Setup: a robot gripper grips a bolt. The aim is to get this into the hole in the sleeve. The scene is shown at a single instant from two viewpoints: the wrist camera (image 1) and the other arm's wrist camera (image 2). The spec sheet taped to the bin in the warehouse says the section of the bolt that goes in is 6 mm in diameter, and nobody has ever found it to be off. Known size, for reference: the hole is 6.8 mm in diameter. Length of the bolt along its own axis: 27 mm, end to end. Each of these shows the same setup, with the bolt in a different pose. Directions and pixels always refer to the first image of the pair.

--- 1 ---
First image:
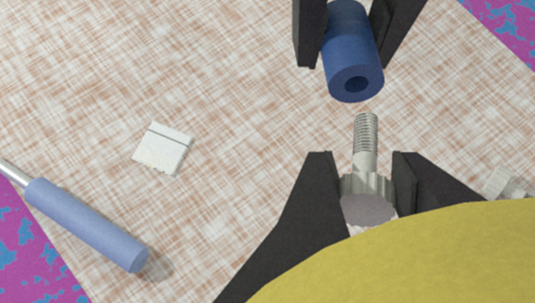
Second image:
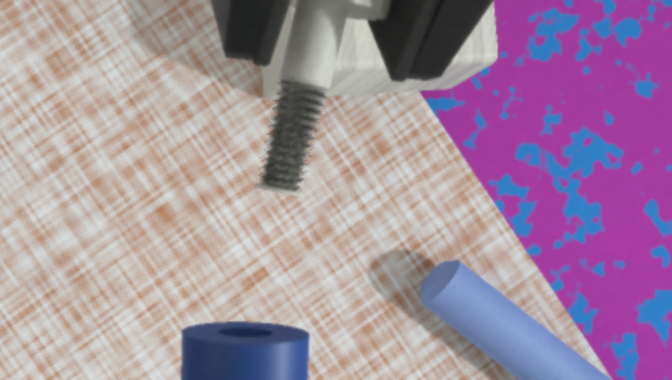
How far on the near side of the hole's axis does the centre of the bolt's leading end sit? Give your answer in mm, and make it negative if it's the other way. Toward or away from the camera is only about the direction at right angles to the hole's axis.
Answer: 7
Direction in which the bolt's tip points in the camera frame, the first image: [0.12, -0.77, 0.62]

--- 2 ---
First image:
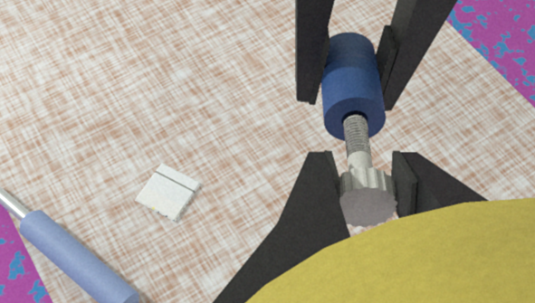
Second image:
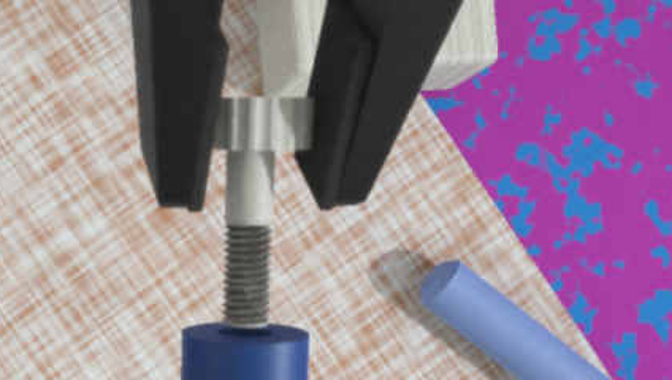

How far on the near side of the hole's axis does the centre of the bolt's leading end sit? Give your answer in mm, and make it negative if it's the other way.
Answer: 0

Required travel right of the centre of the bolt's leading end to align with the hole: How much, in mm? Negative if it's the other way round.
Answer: 0

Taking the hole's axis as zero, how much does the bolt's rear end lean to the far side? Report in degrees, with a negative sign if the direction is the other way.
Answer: 0
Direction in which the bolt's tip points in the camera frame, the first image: [0.01, -0.70, 0.71]

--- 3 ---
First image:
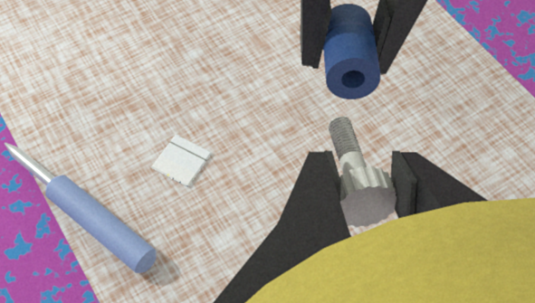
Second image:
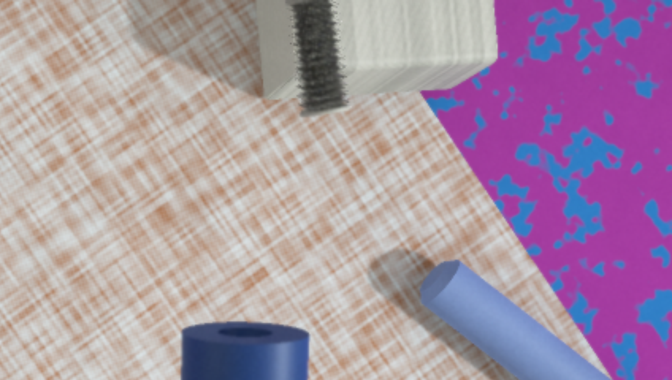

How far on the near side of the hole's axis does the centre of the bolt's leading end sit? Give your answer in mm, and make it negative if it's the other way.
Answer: 9

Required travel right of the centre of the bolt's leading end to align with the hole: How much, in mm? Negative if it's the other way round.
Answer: 5
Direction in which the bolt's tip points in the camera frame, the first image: [-0.15, -0.69, 0.71]

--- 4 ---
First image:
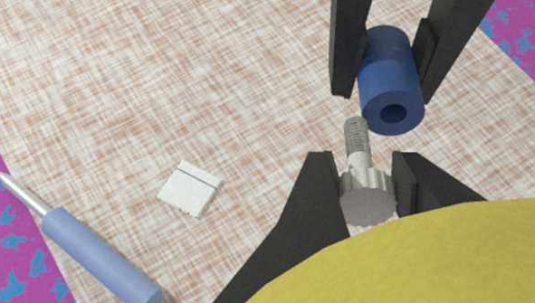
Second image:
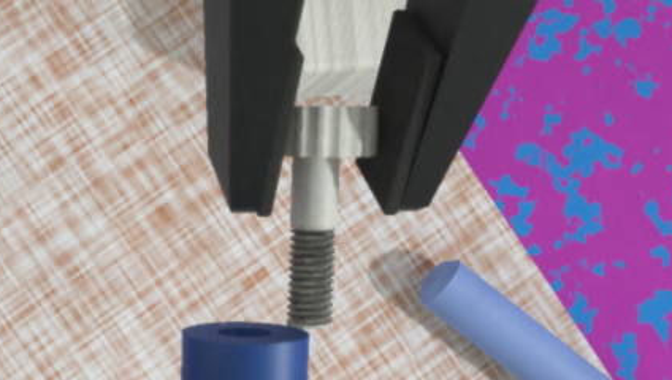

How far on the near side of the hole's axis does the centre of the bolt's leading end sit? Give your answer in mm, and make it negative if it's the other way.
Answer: -1

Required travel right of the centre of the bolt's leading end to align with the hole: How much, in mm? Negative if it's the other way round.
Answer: 10

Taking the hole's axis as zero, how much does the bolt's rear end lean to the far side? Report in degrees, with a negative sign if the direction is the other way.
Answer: 0
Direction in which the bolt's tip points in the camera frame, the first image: [0.01, -0.70, 0.71]

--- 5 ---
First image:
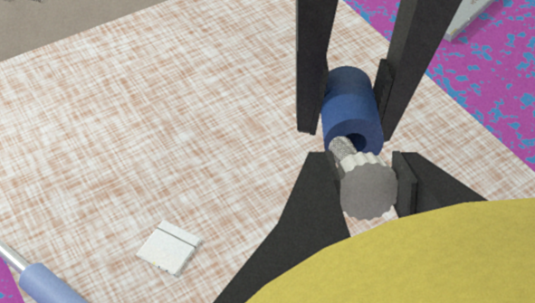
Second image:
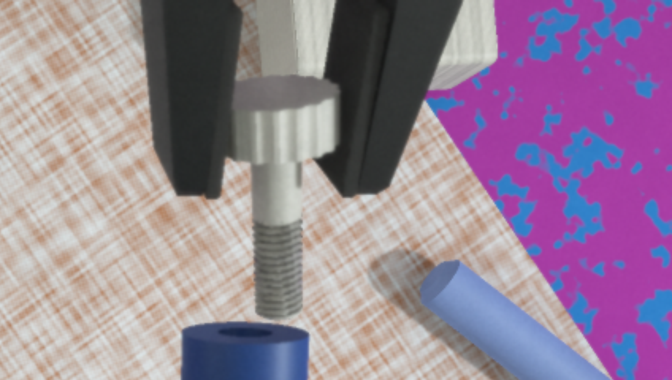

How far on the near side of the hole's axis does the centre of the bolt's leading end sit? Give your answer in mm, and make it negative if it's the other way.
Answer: 2

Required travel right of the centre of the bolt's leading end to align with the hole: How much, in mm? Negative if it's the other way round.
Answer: 4

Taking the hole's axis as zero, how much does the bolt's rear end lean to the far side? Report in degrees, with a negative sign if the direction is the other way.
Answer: -14
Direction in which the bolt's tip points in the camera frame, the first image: [-0.12, -0.34, 0.93]

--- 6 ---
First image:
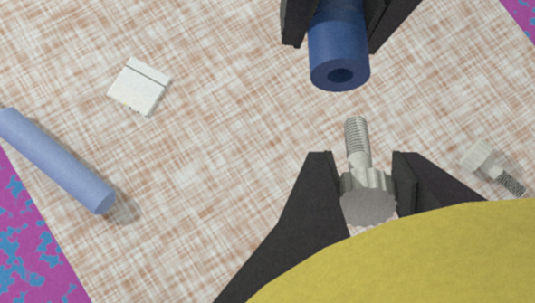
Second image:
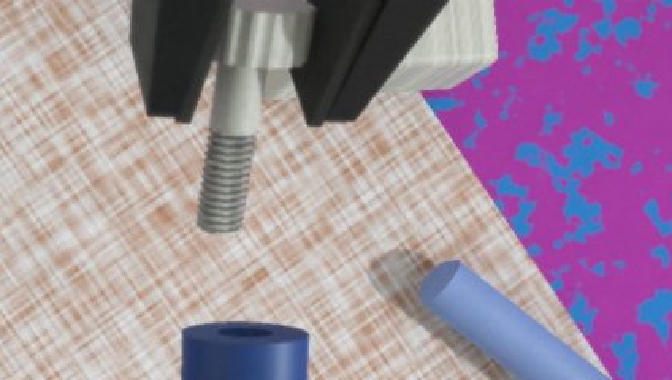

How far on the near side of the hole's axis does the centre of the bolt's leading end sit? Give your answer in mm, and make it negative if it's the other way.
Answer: -3

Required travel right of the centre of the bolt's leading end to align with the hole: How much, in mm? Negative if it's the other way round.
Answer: -3

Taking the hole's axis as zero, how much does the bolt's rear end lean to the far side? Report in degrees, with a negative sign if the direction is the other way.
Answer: -16
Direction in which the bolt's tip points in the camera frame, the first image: [0.01, -0.70, 0.71]
